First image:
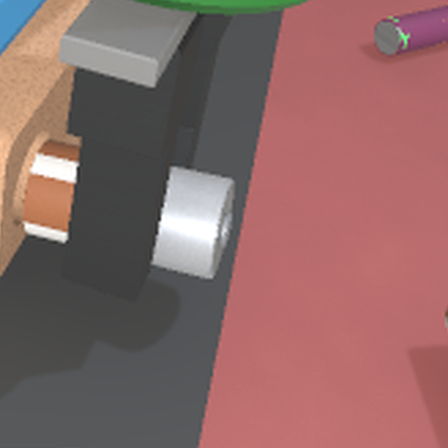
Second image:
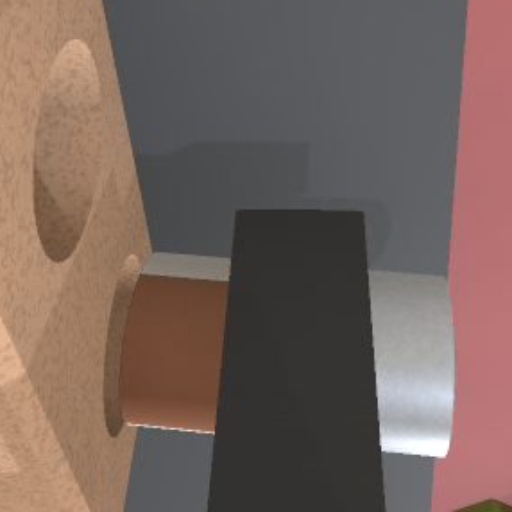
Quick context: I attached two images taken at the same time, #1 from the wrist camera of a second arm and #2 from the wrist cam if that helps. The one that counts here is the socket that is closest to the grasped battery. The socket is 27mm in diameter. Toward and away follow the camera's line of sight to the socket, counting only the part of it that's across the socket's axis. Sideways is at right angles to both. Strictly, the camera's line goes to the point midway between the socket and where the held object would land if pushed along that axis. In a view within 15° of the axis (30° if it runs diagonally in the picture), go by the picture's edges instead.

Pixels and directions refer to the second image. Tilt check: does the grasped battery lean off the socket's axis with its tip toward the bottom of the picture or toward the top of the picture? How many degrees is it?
up, 4°
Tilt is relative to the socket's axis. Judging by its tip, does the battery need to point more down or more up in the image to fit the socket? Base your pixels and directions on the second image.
down
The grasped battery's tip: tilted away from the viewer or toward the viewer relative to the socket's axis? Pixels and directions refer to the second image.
away
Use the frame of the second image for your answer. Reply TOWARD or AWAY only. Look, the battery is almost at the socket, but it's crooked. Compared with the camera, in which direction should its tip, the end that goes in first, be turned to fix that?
TOWARD
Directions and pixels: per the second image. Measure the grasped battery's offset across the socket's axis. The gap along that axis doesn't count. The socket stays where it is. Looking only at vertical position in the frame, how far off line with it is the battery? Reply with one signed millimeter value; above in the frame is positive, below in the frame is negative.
+1.1 mm
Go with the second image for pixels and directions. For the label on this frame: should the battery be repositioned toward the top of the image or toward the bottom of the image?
Bottom
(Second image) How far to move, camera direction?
1.3 mm toward the camera.
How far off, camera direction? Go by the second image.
1.3 mm too far from the camera.
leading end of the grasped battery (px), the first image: (39, 186)
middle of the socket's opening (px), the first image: (31, 177)
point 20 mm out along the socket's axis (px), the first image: (101, 199)
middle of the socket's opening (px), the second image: (125, 341)
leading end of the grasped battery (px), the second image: (142, 334)
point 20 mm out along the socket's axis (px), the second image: (246, 342)
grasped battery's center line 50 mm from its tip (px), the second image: (444, 362)
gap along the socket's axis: 2.6 mm
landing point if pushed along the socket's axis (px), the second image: (127, 333)
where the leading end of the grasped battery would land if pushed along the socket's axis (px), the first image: (30, 183)
